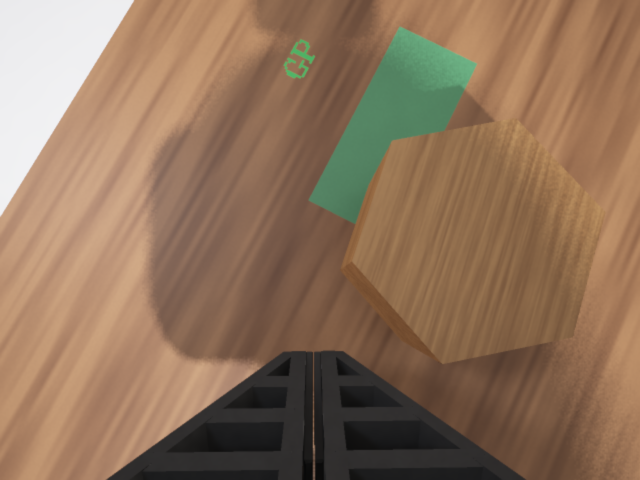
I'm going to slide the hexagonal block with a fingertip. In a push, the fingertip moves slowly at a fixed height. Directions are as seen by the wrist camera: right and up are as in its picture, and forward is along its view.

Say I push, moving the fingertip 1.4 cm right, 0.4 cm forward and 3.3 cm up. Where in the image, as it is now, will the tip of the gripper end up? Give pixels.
(376, 228)

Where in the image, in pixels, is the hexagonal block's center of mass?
(450, 246)

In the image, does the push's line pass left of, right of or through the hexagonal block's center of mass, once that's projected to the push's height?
Left of it

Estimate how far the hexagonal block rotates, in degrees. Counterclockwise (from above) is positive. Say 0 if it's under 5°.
-27
